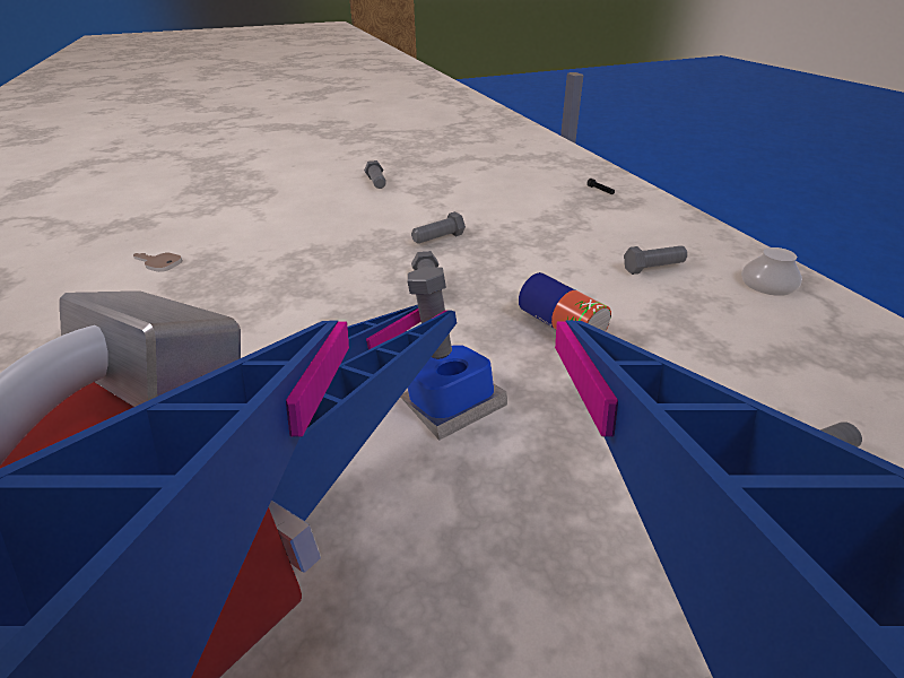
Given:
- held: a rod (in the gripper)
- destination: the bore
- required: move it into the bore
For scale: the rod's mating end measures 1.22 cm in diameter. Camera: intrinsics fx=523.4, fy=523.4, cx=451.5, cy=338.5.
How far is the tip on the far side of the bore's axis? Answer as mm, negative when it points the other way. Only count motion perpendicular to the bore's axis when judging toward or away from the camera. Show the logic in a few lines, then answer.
Tip at (440, 354), bore at (451, 366)
Gap along the axis ≈ 7.1 mm
Pushed straight in, it lands at (442, 367)
Its miss has a component of 0.8 px farther from the camera
Scale that way ≈ 0.98 px/mm
Offset = 0.8 / 0.98 = 0.8 mm
Answer: +0.8
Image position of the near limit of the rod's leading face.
(440, 358)
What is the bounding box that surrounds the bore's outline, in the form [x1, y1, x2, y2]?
[436, 359, 466, 374]
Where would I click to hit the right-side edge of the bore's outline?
(466, 364)
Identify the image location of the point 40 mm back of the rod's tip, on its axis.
(426, 277)
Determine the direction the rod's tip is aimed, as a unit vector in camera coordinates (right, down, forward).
[0.15, 0.88, 0.44]
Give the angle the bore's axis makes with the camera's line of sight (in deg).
61 degrees
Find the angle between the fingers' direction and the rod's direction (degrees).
89 degrees
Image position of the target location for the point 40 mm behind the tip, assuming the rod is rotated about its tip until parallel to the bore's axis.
(427, 277)
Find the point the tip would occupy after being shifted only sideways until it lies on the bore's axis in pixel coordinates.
(449, 354)
